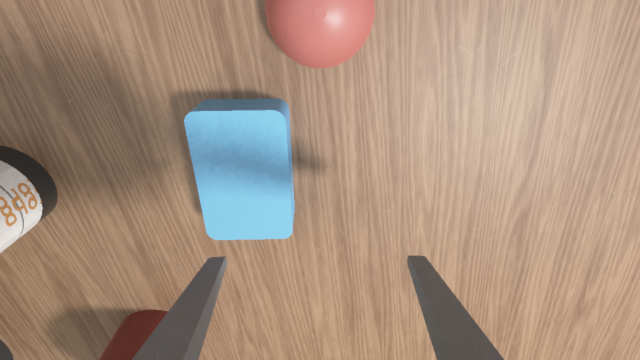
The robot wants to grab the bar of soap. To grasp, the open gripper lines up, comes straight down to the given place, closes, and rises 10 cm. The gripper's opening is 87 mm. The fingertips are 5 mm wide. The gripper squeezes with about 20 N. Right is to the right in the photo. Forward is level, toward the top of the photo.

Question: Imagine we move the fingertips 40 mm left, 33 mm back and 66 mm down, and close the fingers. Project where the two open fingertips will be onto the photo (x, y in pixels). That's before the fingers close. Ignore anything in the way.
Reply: (196, 233) and (322, 232)

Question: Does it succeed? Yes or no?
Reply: No
